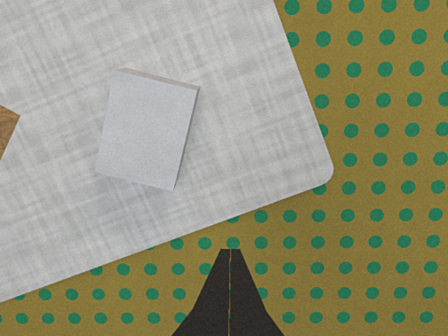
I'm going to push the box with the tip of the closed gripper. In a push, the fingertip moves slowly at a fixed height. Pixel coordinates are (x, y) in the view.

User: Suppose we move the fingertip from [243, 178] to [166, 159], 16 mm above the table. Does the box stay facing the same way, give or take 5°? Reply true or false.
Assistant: false
